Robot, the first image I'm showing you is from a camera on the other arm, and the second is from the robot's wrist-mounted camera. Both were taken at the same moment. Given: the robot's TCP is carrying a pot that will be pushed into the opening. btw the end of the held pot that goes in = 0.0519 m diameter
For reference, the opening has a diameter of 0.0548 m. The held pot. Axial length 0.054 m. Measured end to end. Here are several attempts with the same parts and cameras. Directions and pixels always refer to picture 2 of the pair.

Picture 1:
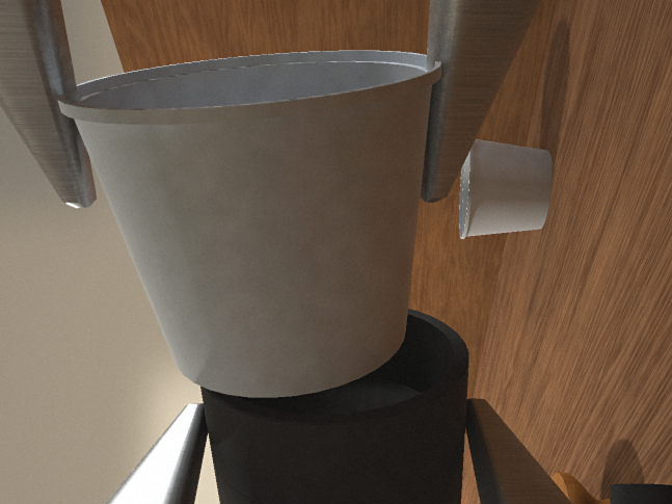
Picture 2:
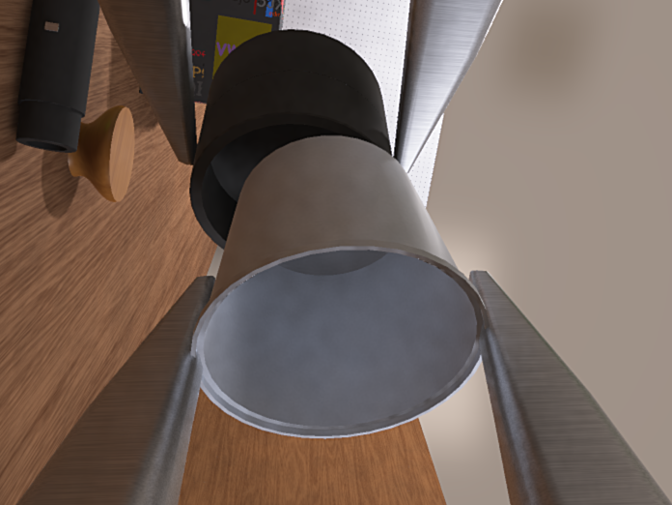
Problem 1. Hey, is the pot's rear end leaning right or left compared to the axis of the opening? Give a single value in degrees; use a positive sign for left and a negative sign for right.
-2.4
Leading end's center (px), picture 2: (328,212)
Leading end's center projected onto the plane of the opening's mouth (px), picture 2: (328,200)
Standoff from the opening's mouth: 5 mm

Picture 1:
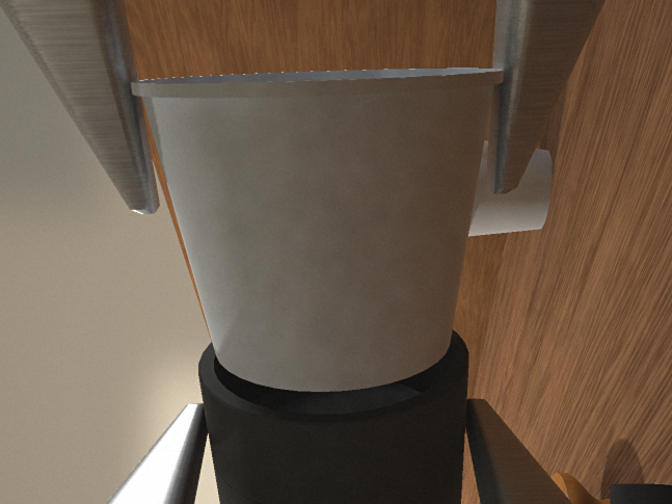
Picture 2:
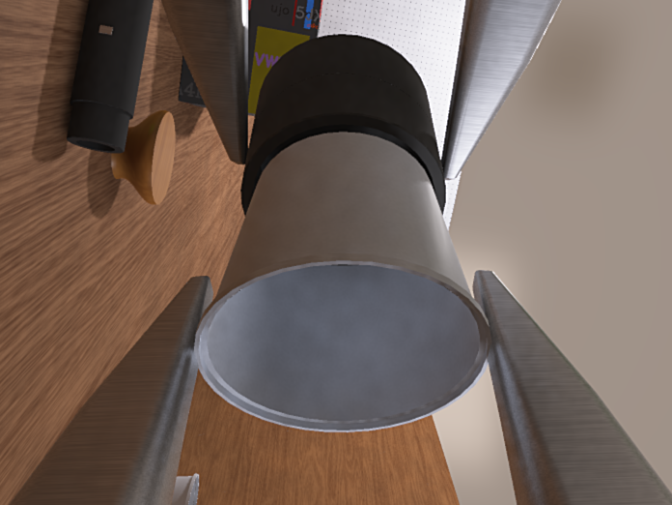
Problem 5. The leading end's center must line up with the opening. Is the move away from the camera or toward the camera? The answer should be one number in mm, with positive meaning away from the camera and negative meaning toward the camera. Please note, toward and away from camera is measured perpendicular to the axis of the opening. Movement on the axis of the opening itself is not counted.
3
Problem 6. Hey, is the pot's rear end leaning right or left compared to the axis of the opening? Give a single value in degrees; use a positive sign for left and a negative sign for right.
0.1
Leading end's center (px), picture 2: (345,205)
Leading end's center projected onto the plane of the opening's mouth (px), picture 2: (345,196)
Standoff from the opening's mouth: 4 mm
